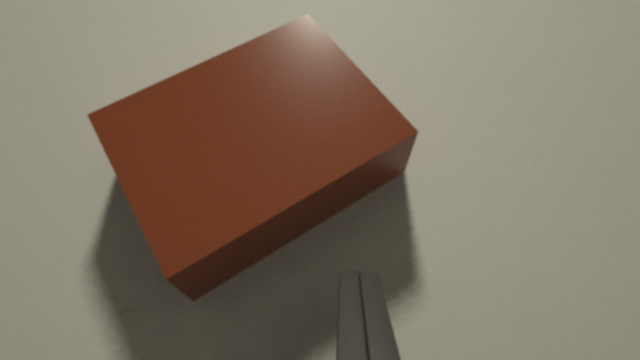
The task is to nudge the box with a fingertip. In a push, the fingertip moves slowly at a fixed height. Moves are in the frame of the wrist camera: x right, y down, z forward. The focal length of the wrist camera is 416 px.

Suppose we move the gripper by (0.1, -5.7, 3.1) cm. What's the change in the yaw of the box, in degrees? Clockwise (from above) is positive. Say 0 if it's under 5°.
-27

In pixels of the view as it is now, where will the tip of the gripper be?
(354, 125)

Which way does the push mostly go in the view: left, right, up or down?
up

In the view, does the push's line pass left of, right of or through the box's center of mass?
Right of it
